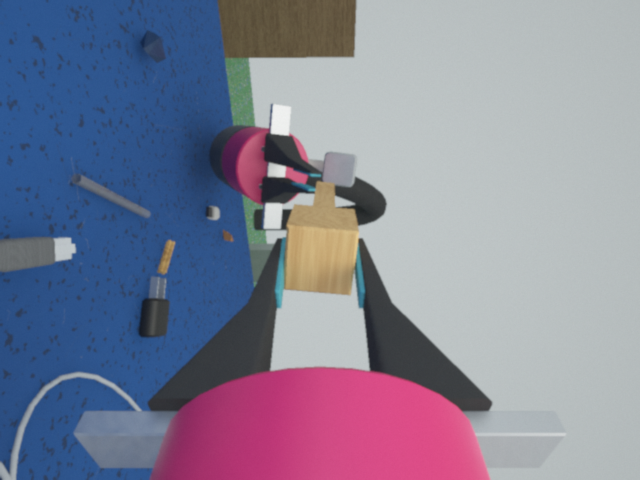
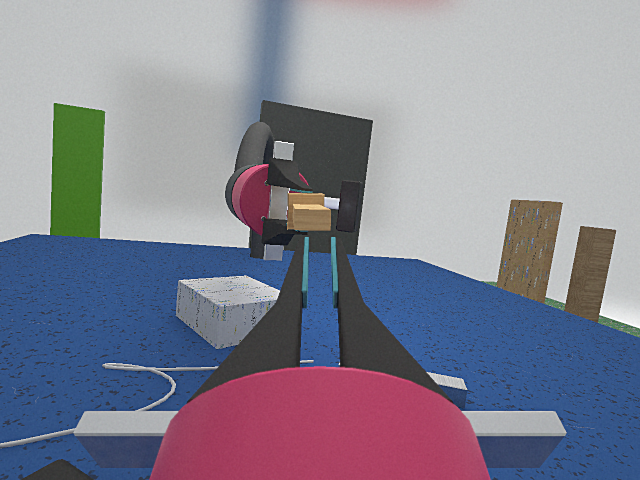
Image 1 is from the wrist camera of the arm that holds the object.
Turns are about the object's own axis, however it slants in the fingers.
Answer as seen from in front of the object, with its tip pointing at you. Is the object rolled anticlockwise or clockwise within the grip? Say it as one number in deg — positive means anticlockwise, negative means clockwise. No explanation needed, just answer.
+5
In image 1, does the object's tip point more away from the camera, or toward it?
Away
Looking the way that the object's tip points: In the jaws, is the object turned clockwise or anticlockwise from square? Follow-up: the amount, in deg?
Clockwise, 5°
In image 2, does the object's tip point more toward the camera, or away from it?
Toward
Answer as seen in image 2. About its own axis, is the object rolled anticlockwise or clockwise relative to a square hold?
Anticlockwise
